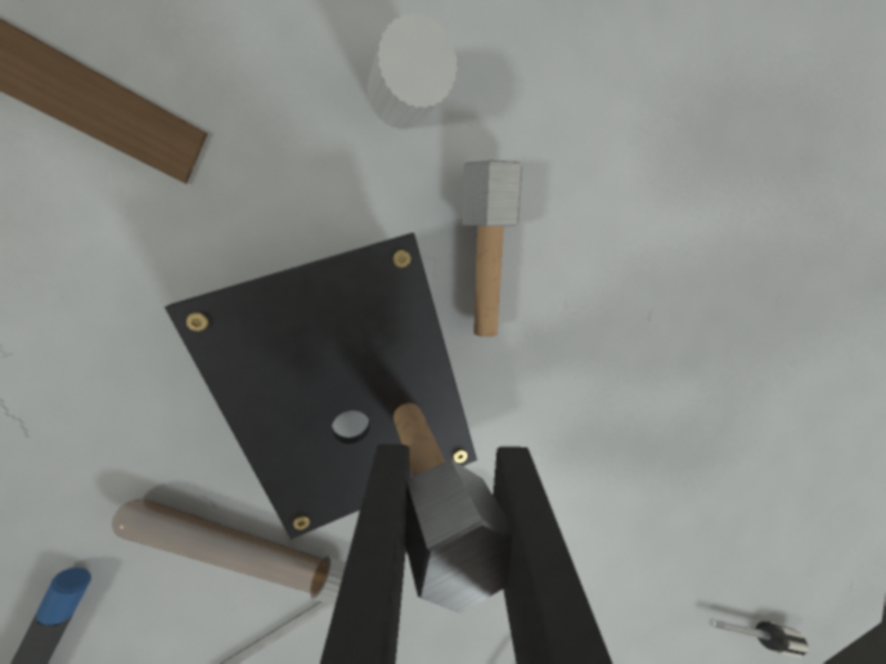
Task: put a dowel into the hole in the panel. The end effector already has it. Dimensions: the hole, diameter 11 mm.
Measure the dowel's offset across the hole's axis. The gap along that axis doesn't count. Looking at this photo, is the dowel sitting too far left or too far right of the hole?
It's sitting too far right.

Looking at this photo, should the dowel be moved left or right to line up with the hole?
It should be moved left.

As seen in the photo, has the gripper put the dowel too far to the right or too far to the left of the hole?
It has put it too far to the right.
